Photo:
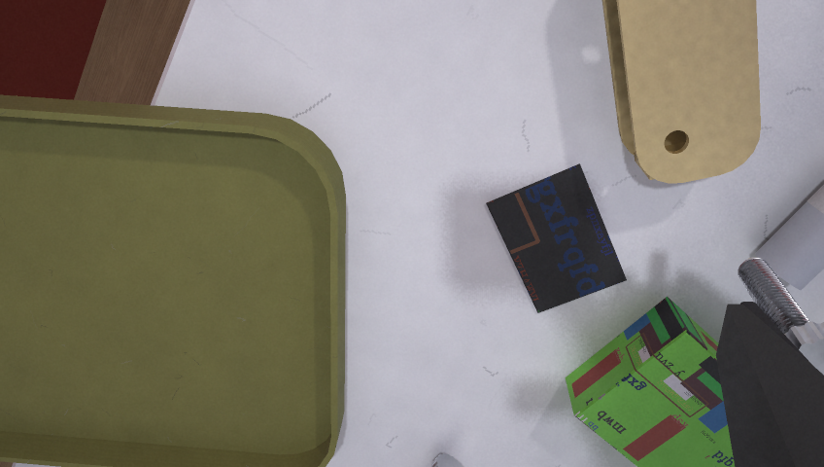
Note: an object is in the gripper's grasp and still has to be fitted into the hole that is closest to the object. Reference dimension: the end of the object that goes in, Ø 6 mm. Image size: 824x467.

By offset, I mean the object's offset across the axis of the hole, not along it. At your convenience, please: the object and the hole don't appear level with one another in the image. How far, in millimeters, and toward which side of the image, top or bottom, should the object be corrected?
Toward the top, 5.2 mm

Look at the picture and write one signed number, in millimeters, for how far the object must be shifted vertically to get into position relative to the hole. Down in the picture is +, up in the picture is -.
-5.2 mm

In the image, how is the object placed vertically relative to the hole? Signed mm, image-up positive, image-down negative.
-5.2 mm

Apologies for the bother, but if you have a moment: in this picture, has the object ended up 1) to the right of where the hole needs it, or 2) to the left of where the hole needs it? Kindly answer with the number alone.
2

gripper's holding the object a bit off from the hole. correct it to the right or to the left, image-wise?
to the right

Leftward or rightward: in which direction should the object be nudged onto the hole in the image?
Rightward

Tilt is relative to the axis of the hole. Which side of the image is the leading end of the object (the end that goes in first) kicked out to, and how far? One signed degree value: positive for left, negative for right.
-6°

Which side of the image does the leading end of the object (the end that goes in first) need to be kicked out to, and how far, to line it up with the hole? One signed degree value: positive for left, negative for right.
6°
